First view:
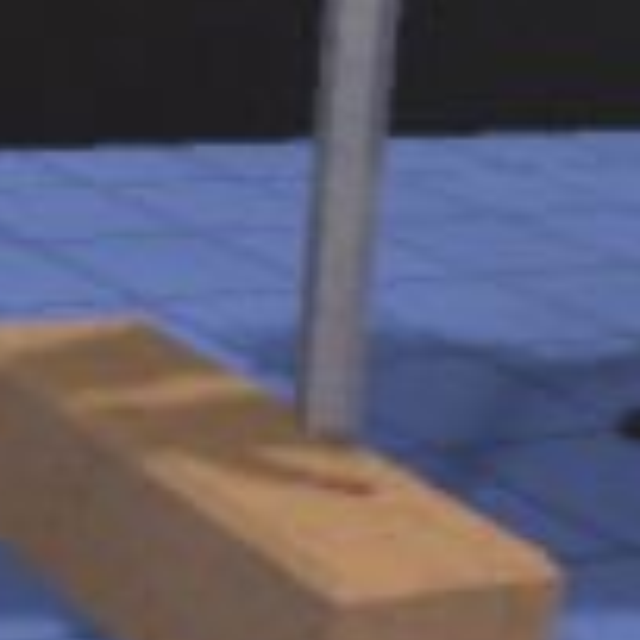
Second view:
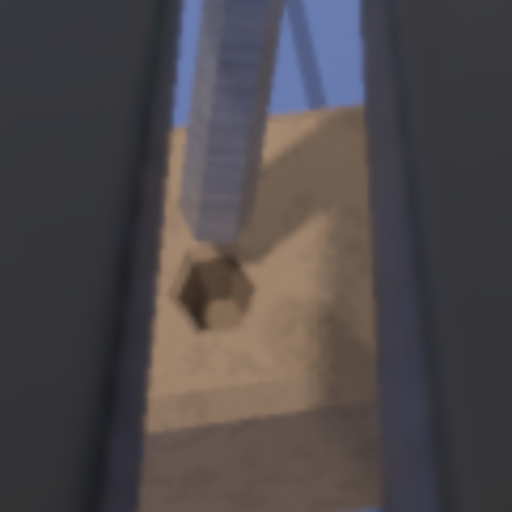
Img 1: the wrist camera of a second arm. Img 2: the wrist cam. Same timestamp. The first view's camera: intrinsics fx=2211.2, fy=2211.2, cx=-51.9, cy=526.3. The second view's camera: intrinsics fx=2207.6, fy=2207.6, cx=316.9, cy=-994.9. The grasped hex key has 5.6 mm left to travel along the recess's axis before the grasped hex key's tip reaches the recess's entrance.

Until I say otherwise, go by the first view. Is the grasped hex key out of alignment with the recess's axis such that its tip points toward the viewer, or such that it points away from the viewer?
toward

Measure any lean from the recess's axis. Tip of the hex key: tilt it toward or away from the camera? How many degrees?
Away, 2.2°

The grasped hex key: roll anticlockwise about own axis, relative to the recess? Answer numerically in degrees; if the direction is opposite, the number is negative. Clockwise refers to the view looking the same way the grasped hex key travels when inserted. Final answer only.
-9.1

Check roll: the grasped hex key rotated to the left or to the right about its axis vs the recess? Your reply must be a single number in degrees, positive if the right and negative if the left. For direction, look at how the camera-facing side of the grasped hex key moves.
-9.1

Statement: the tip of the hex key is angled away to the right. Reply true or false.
true

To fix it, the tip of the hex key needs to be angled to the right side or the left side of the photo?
It needs to be angled to the left side.

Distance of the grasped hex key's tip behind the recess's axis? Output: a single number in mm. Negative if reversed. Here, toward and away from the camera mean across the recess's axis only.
-1.7

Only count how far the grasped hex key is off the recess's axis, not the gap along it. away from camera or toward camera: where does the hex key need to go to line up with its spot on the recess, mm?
away from camera, 1.7 mm

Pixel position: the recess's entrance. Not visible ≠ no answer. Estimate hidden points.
(343, 481)

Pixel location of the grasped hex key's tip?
(325, 425)

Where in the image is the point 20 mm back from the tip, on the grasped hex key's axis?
(343, 208)

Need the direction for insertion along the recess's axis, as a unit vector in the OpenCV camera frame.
[-0.08, 0.93, 0.37]

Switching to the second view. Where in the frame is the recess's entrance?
(217, 288)

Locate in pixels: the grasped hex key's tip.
(215, 213)

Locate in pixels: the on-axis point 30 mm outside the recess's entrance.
(222, 70)

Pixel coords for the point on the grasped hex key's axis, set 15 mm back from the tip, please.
(230, 99)

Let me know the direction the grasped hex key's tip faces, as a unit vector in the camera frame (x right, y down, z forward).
[-0.10, 0.86, 0.50]

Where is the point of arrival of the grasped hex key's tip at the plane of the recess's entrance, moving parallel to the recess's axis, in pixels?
(214, 251)

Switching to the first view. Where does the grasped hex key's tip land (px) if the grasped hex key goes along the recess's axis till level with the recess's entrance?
(316, 483)
